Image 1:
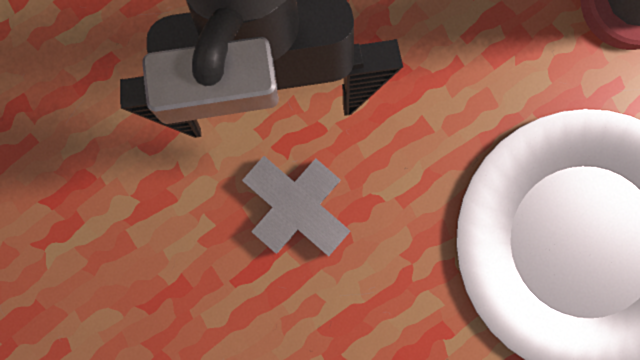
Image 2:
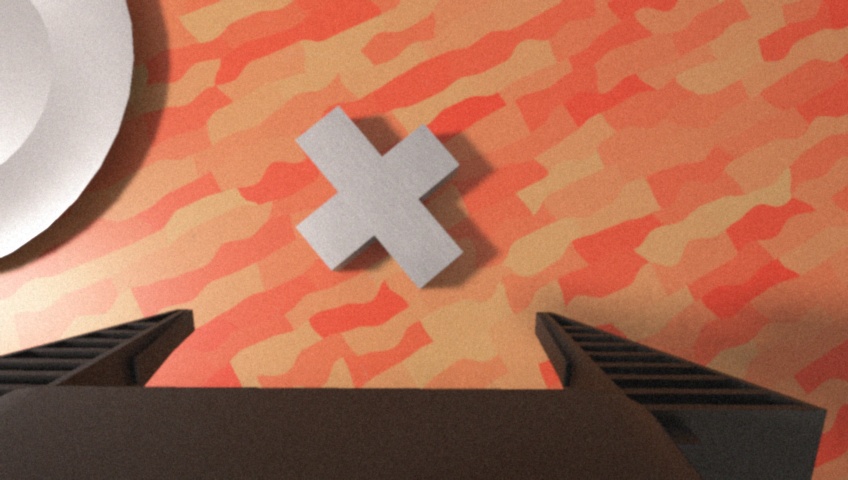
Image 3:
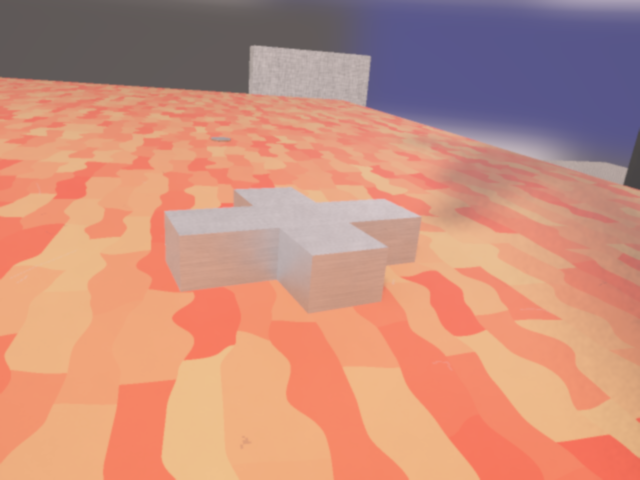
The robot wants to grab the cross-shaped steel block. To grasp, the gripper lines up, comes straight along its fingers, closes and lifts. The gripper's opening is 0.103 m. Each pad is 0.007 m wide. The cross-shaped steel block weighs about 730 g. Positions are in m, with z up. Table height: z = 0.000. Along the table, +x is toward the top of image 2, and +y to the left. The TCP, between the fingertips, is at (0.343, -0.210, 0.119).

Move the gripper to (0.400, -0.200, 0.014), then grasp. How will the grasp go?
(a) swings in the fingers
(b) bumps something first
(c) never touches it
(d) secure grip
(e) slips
d
